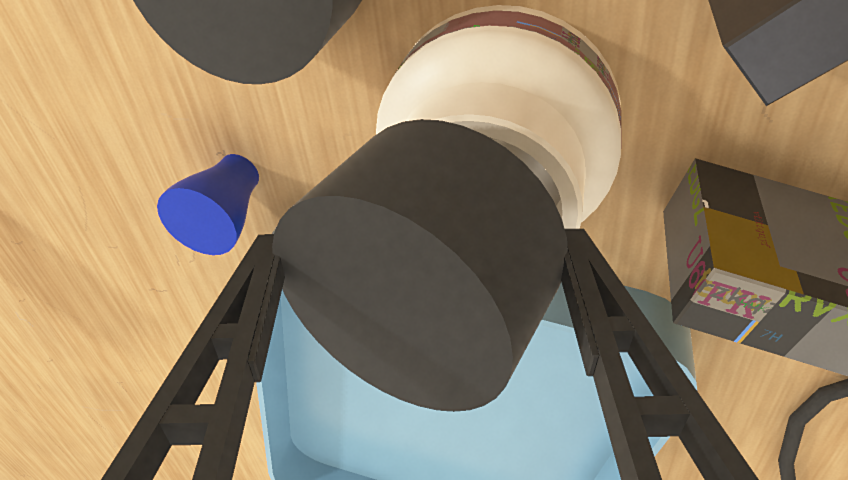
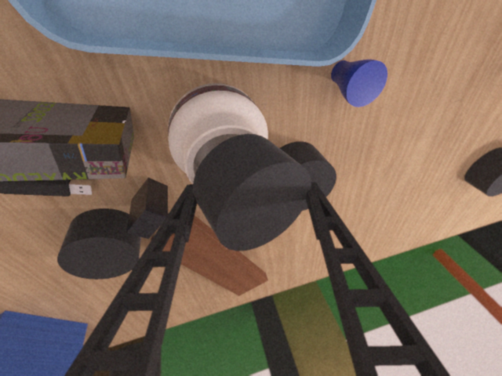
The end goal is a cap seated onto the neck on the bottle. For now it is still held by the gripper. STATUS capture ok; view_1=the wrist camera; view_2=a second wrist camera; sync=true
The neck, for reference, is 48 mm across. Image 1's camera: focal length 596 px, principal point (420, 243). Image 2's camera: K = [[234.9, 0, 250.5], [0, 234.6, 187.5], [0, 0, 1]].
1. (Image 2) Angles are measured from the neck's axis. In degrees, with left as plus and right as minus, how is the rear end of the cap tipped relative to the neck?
-14.7°

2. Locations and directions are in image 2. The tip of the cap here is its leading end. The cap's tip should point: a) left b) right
b

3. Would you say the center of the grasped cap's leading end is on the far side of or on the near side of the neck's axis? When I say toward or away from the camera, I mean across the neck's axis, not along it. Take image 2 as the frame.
far side

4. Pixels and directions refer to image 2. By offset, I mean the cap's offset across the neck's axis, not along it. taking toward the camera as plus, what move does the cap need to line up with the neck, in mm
+2.8 mm
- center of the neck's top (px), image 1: (475, 209)
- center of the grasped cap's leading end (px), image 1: (452, 227)
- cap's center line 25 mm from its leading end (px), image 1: (393, 301)
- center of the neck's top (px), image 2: (228, 165)
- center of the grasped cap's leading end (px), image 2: (238, 177)
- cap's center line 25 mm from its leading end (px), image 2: (263, 206)
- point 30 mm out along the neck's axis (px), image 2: (240, 200)
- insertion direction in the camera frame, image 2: [-0.26, -0.63, 0.73]
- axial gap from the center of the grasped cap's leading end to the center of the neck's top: 10.3 mm
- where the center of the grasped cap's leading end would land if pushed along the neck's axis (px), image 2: (234, 167)
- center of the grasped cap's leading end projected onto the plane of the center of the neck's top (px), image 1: (461, 200)
